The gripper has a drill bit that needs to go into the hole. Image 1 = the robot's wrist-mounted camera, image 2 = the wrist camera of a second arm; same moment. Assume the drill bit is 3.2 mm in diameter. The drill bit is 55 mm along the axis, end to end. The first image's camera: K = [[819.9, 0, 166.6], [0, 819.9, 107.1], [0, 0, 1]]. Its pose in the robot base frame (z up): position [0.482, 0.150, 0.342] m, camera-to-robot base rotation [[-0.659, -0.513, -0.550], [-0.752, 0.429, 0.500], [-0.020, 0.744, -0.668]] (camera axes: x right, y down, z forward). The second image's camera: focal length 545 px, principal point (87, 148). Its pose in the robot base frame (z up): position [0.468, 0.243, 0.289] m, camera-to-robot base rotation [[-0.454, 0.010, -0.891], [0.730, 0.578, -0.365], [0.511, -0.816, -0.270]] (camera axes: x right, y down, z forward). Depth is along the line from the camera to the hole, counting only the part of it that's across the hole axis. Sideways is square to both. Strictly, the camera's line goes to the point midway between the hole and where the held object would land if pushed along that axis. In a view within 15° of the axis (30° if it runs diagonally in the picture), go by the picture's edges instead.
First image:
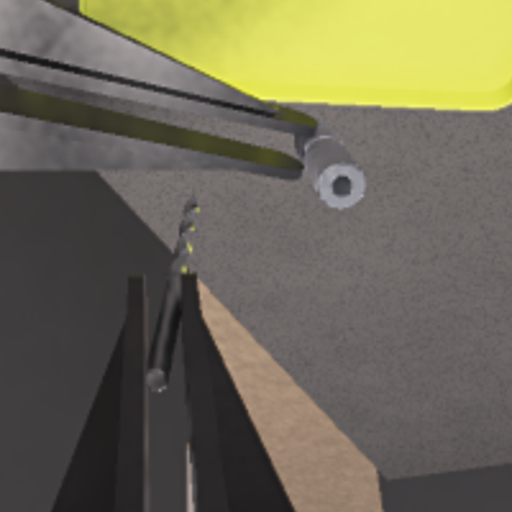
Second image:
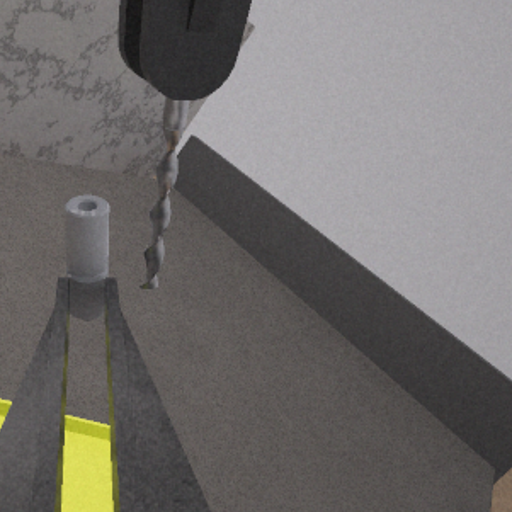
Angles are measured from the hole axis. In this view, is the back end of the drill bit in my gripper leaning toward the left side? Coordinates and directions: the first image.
Yes
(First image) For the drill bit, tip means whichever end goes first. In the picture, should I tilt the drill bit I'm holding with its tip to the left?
Yes
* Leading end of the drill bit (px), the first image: (194, 202)
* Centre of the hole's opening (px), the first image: (342, 186)
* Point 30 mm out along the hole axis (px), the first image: (386, 261)
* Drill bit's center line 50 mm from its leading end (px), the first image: (160, 359)
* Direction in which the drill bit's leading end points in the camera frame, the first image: [0.12, -0.30, 0.95]
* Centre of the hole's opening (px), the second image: (87, 204)
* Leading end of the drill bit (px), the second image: (148, 286)
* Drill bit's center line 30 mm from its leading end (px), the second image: (173, 126)
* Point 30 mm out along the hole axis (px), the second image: (87, 63)
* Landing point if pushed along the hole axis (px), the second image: (148, 287)
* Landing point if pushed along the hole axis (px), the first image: (193, 202)
